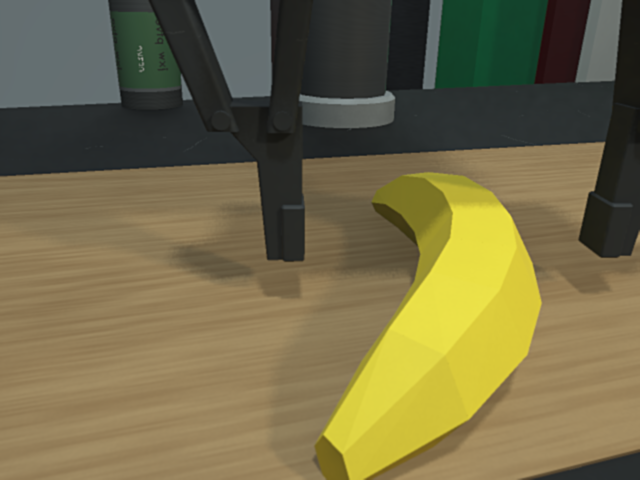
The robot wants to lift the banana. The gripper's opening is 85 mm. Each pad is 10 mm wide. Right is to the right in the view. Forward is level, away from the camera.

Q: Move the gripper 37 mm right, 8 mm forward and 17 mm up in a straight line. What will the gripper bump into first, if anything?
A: Nothing
